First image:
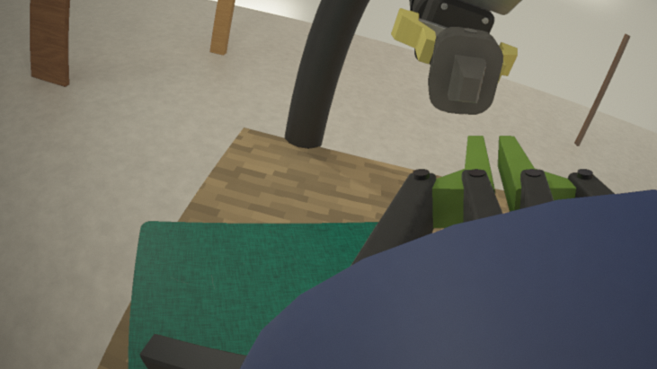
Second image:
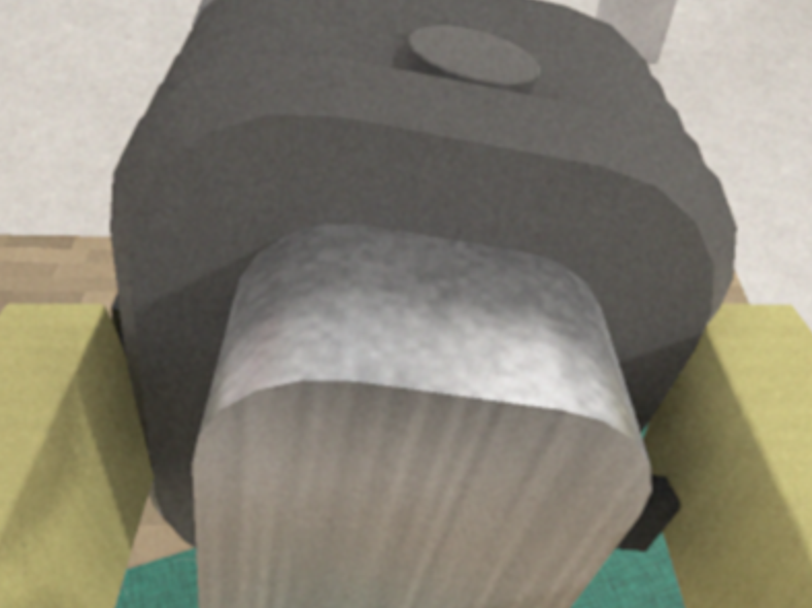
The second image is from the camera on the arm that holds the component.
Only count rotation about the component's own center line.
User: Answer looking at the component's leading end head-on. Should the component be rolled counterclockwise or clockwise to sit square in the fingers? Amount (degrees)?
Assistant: Clockwise, 10.7°

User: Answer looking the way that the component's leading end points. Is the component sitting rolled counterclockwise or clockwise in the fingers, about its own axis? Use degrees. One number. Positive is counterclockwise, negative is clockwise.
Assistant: -10.7

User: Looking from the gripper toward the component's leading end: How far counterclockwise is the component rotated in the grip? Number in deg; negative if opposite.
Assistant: -10.7

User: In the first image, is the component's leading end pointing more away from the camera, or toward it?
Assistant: Toward
